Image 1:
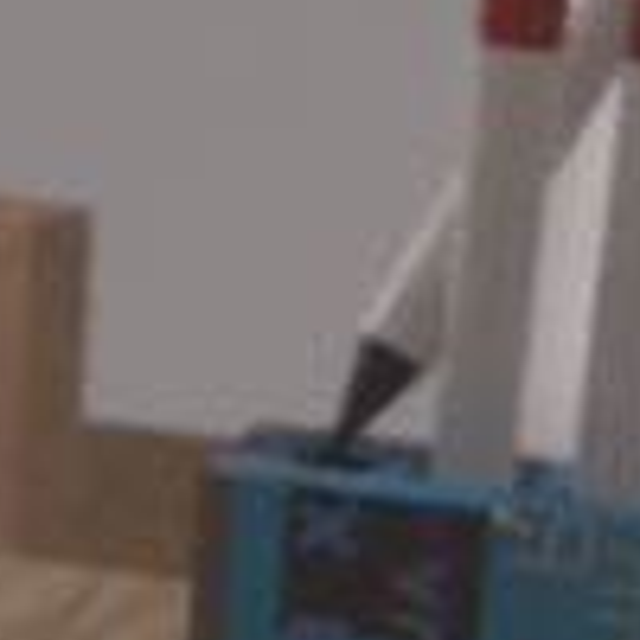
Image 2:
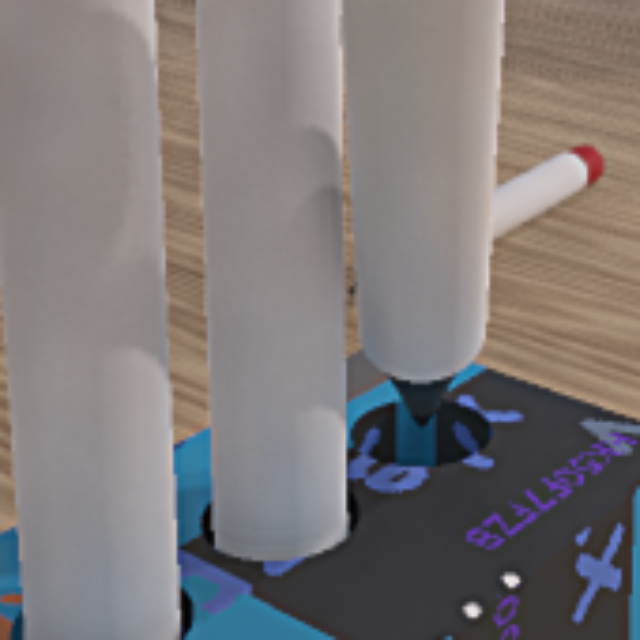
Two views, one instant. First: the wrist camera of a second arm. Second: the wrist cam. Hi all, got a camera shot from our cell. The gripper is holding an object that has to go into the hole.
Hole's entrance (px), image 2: (421, 431)
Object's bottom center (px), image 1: (328, 458)
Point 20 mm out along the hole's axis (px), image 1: (348, 305)

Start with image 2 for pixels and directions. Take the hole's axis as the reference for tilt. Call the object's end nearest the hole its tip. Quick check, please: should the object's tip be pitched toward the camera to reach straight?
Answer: Yes
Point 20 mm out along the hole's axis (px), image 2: (421, 224)

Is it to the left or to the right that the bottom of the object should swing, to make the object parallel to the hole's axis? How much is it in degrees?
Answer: 0°
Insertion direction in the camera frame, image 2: [-0.02, 0.97, 0.23]
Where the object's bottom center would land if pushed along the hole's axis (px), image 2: (421, 426)
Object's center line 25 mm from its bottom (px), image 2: (422, 261)
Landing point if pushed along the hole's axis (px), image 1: (328, 461)
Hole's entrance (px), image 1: (334, 461)

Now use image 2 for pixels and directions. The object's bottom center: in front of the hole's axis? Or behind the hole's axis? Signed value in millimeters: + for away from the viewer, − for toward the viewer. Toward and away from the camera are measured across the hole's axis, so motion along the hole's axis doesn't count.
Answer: 0.8
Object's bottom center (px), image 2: (421, 422)

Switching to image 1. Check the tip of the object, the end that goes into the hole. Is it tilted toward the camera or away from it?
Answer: Toward the camera

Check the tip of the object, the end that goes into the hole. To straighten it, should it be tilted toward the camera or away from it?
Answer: Away from it
